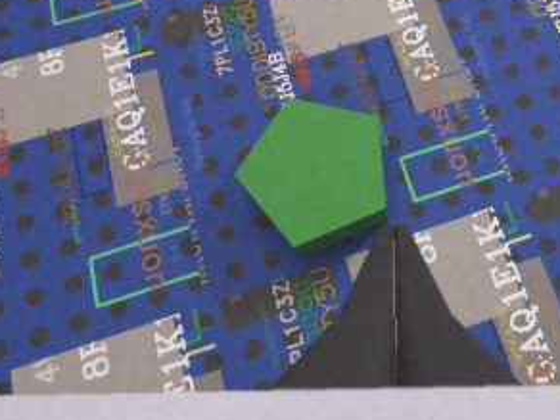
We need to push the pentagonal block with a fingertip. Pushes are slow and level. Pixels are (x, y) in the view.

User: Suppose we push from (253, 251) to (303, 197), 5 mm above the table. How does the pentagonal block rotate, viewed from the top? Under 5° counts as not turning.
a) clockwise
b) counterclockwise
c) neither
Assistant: c
